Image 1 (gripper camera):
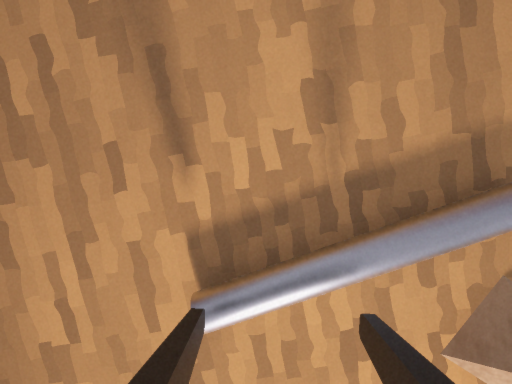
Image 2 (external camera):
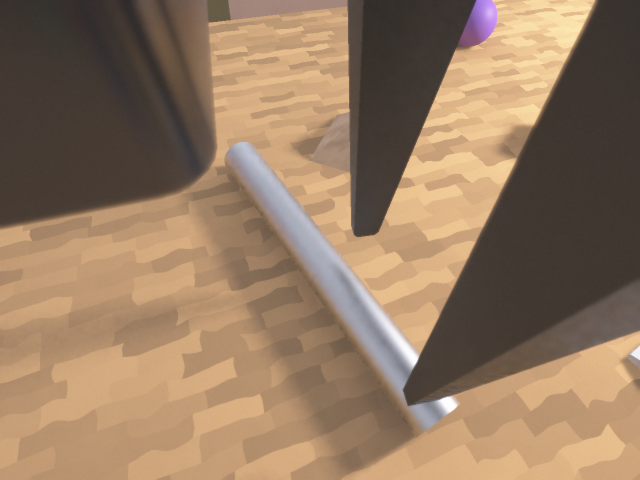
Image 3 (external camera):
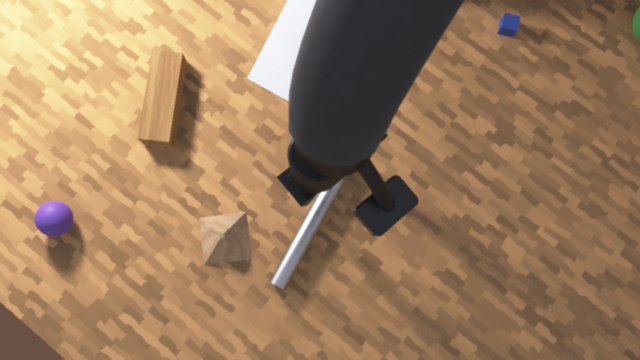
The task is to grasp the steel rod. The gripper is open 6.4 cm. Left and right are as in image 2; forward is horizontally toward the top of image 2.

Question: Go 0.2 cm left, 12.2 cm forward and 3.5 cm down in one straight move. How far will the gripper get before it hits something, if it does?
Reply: About 8.3 cm
